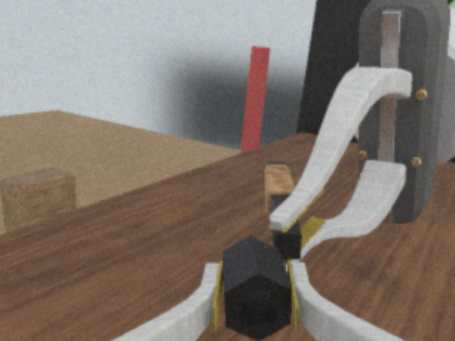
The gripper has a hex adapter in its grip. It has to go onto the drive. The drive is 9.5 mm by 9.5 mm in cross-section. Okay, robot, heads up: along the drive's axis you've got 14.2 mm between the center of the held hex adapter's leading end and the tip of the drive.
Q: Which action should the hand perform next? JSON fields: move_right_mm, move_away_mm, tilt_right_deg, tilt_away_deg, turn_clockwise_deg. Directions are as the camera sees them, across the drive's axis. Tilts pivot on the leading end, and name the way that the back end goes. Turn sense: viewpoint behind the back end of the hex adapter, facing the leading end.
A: {"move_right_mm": 13.1, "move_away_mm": 0.2, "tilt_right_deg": -4, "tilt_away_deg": 0, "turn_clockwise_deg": 1}
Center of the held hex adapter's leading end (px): (250, 265)
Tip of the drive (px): (288, 247)
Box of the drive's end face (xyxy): [274, 234, 302, 259]
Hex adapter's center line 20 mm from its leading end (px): (255, 292)
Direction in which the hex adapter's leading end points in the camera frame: [-0.07, -0.44, 0.90]
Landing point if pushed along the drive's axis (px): (251, 249)
